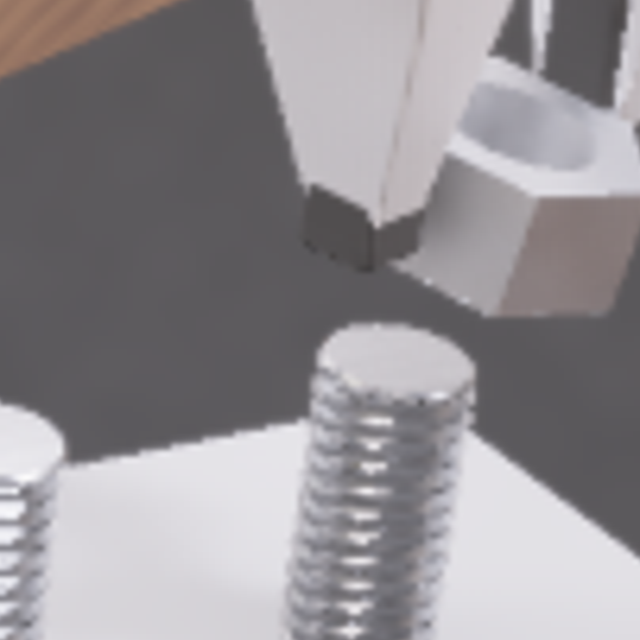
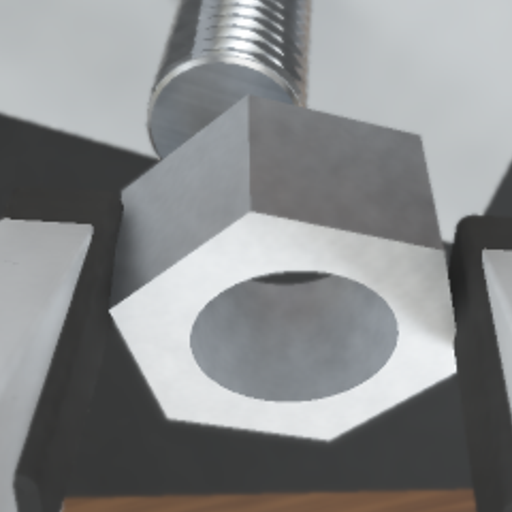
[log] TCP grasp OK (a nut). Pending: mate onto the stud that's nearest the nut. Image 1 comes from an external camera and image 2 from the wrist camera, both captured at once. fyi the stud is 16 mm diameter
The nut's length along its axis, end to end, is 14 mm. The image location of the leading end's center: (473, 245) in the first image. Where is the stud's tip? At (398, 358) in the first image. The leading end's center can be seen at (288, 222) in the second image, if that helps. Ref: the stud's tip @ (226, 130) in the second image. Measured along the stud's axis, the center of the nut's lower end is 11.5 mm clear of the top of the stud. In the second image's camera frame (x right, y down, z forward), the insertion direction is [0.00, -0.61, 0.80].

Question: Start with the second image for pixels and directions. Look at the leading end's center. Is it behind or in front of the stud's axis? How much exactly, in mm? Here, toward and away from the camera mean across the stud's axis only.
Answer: Behind, 2 mm
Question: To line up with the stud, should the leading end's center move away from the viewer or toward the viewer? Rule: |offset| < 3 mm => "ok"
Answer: ok
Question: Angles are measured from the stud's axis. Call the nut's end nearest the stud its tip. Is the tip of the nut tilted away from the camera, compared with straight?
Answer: No
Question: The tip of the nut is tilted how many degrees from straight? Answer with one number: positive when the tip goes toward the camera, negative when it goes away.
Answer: +8°
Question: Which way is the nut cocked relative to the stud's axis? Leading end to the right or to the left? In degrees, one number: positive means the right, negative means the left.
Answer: -5
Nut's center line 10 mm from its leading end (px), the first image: (506, 157)
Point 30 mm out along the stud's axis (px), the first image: (442, 78)
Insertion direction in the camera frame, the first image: [-0.11, 0.95, 0.28]
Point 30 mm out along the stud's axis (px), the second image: (190, 338)
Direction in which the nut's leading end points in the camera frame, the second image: [-0.08, -0.72, 0.69]
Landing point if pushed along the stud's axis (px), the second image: (292, 154)
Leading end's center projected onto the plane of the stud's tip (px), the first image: (457, 350)
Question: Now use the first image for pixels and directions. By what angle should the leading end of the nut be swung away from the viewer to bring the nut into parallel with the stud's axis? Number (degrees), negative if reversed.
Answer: -1
